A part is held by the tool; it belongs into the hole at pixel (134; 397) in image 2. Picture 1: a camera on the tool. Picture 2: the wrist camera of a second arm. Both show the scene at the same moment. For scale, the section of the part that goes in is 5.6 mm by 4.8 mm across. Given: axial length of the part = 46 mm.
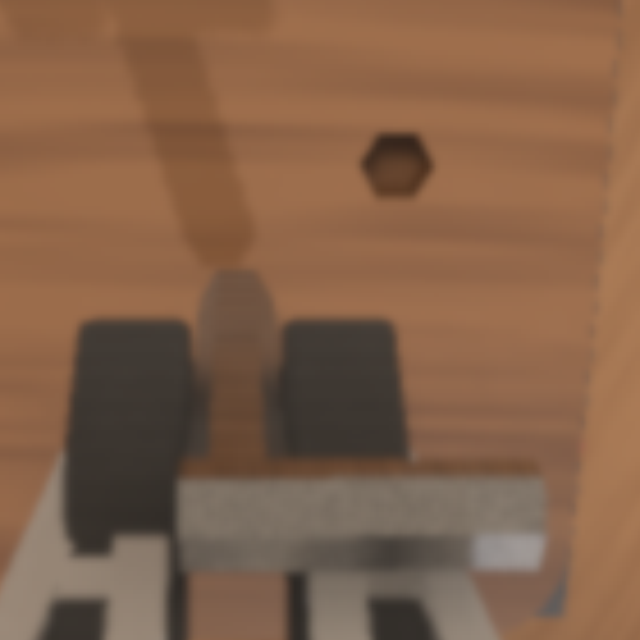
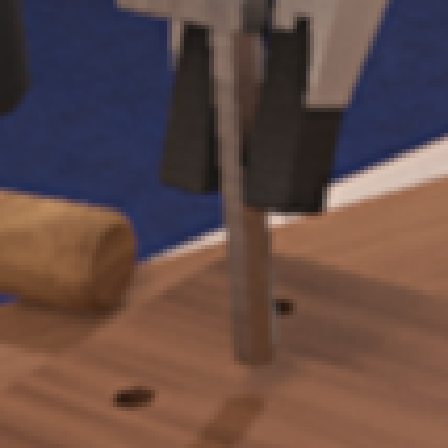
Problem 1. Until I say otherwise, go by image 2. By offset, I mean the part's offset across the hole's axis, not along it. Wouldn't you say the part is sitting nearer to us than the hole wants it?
Yes
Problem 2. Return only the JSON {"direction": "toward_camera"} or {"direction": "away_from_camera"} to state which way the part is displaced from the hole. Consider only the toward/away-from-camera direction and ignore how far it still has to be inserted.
{"direction": "toward_camera"}
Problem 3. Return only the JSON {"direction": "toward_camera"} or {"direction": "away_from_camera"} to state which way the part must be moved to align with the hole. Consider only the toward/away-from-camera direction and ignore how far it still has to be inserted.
{"direction": "away_from_camera"}
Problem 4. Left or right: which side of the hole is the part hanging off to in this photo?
right
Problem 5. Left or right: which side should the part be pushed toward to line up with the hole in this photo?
left
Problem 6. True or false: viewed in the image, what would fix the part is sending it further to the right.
False
